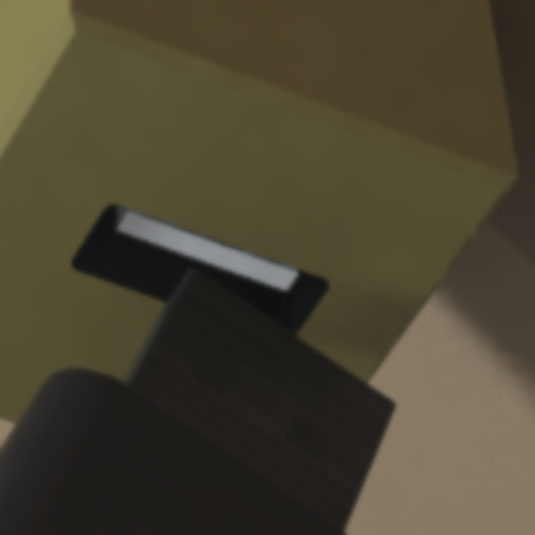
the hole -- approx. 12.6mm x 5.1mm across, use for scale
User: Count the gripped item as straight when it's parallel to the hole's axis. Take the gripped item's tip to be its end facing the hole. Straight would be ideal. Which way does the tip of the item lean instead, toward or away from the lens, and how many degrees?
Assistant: Away from the lens, 7°

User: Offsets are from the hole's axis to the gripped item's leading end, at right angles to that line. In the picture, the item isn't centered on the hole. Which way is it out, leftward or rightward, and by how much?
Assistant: Rightward, 3.6 mm

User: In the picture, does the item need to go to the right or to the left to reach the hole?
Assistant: It needs to go to the left.

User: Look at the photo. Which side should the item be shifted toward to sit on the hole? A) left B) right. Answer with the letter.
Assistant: A

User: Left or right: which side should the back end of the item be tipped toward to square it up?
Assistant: Right

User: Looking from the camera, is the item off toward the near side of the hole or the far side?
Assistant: Far side

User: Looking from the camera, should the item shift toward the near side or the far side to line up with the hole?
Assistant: Near side

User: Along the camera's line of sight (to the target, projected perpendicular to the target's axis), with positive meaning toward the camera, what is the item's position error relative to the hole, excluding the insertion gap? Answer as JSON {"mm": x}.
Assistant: {"mm": -2.0}
